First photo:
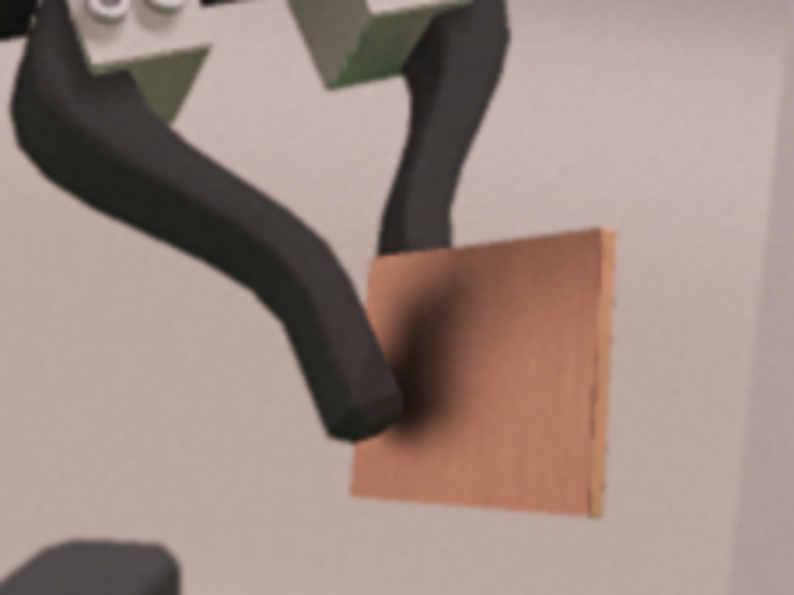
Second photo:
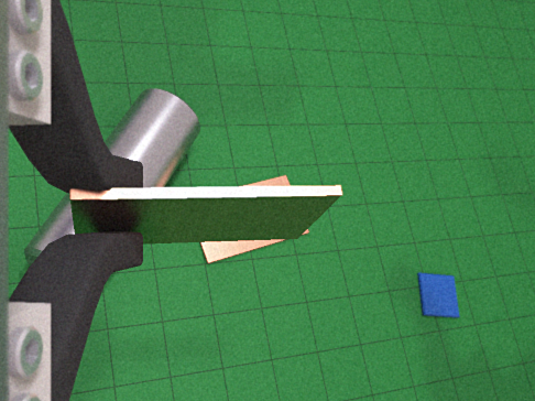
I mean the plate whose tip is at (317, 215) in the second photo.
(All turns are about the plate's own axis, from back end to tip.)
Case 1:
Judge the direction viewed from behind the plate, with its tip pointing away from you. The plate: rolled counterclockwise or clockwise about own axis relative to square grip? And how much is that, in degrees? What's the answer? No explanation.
counterclockwise, 20°
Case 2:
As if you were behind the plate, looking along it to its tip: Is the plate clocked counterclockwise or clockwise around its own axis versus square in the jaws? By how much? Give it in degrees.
counterclockwise, 20°
